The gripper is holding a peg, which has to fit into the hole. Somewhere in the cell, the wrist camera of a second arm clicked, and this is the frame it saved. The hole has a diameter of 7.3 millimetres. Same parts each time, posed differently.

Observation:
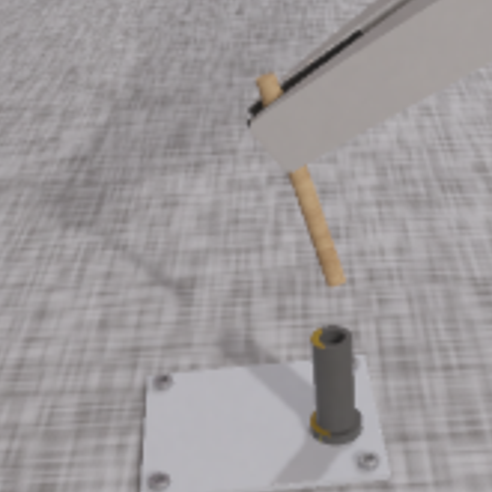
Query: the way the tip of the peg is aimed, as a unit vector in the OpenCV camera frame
[0.29, 0.83, 0.47]

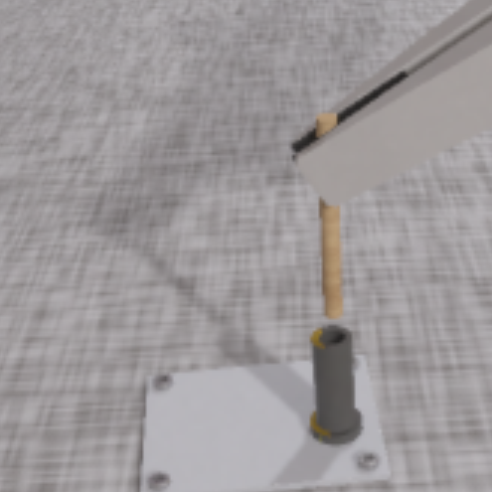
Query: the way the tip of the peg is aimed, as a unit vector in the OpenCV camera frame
[0.02, 0.80, 0.60]
